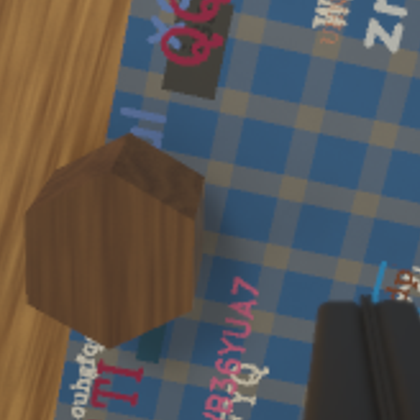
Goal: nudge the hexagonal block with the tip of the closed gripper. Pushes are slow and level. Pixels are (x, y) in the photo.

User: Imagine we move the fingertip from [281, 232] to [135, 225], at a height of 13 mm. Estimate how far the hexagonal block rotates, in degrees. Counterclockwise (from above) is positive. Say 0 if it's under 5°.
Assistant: 0

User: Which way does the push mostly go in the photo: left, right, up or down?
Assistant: left
